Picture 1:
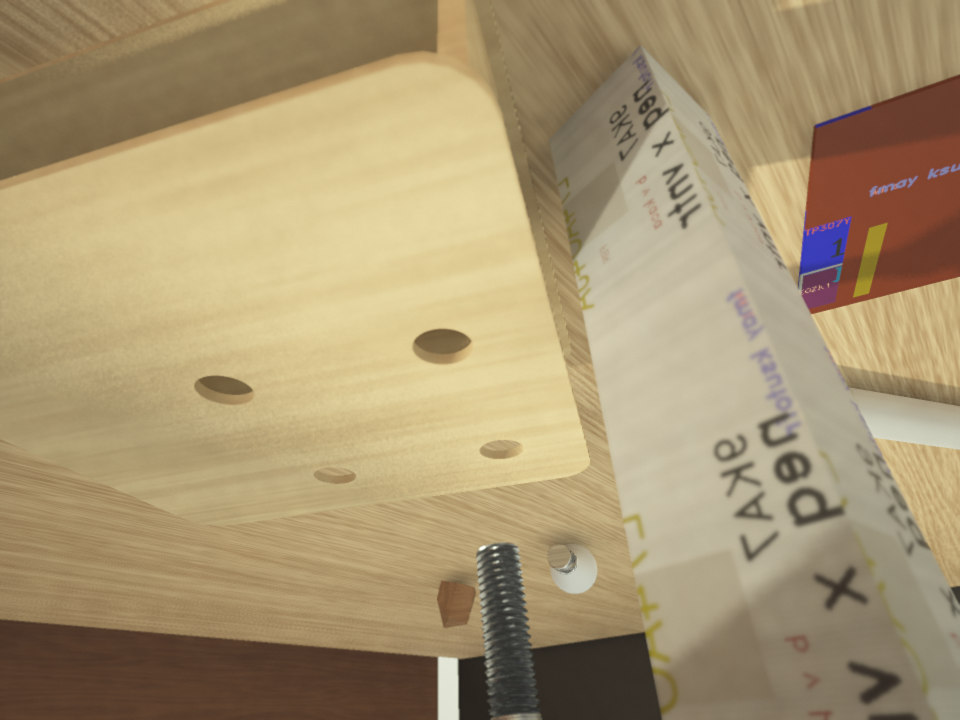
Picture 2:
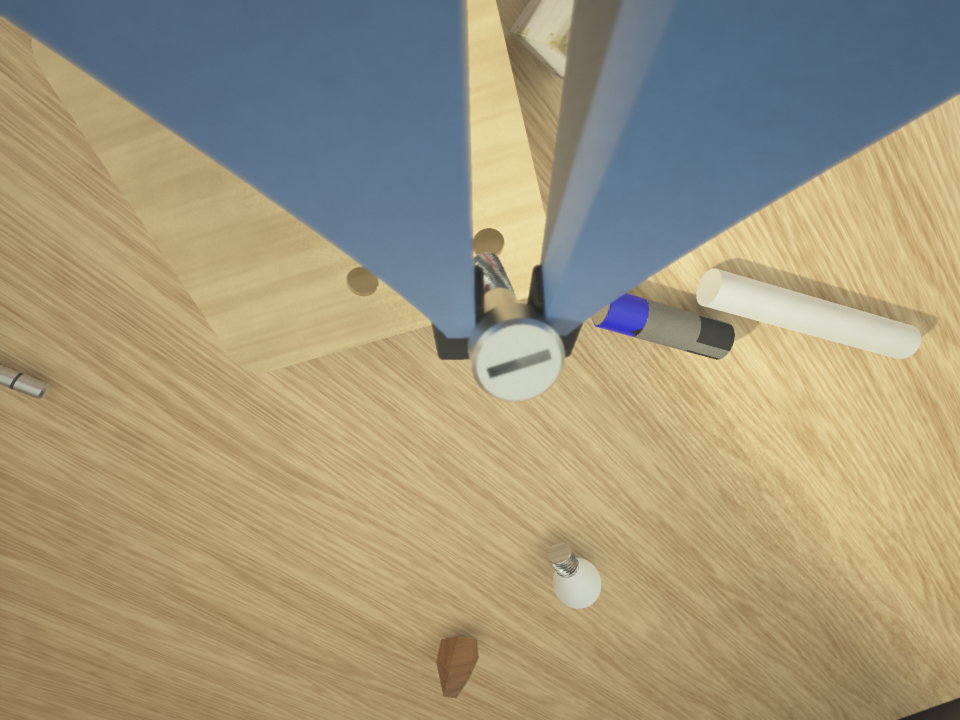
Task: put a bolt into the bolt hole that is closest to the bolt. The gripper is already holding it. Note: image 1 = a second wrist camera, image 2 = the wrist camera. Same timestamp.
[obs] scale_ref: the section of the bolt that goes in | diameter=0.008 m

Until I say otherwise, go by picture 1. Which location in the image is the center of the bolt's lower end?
(497, 549)

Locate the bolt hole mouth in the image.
(501, 449)

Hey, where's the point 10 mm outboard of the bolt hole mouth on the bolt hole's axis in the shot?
(504, 497)

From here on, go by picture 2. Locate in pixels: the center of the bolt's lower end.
(485, 267)

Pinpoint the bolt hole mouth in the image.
(488, 243)

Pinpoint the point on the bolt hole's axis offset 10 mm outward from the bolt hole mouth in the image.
(491, 257)

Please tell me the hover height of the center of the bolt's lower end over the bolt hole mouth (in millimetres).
20

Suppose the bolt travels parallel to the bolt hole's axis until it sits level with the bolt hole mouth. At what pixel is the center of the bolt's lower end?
(480, 237)

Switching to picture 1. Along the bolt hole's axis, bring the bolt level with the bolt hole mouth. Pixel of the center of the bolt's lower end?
(491, 446)

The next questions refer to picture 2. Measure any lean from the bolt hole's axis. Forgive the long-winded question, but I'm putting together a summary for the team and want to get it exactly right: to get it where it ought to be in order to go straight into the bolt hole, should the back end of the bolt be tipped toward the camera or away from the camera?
Away

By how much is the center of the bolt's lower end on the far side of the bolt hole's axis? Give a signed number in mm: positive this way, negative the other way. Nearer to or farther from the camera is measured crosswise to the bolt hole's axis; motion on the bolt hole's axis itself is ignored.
-2

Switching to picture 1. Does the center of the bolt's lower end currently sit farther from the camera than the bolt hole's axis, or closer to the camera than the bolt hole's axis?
Closer

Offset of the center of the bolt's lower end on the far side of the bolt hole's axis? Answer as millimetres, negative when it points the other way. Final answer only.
-2

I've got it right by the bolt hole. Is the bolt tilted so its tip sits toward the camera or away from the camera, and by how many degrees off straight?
Tip away from the camera, 5.5°

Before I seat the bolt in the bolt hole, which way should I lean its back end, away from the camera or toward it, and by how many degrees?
Away from the camera, by 5.5 degrees.
